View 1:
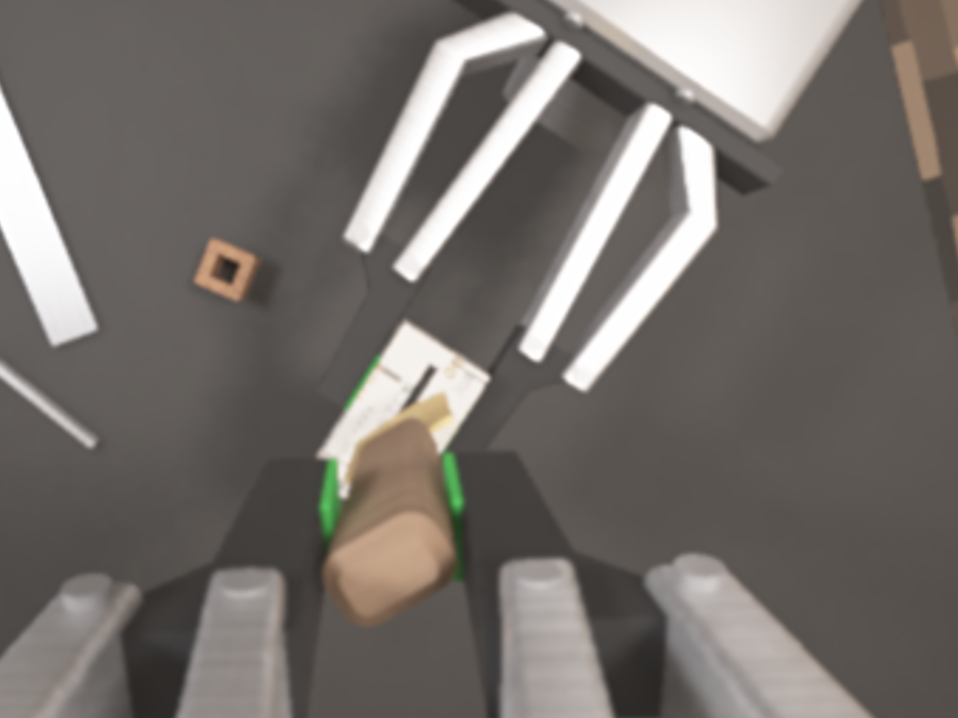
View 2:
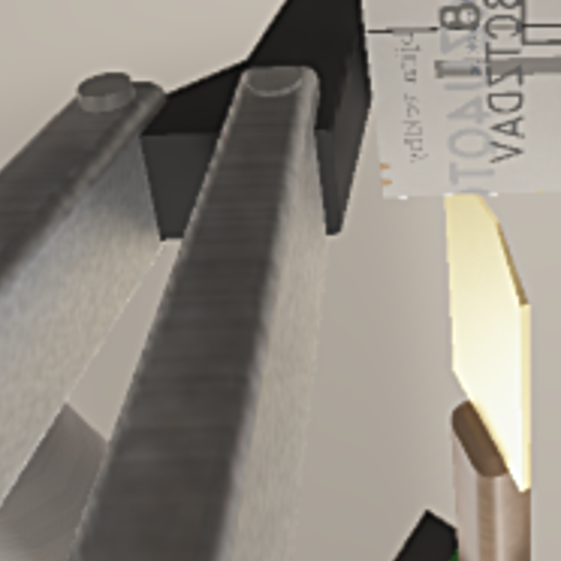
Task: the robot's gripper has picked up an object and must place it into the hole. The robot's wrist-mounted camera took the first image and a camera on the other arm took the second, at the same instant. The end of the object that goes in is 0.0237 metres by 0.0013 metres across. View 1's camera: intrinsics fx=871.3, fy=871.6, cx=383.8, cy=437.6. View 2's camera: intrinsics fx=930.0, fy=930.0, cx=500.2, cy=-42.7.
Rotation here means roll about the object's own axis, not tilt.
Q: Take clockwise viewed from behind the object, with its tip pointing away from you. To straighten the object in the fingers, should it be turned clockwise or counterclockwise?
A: clockwise

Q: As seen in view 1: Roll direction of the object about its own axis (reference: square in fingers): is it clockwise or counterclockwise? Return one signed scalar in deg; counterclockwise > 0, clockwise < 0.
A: 29

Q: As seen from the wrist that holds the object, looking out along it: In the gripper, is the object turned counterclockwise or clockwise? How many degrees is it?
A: counterclockwise, 29°
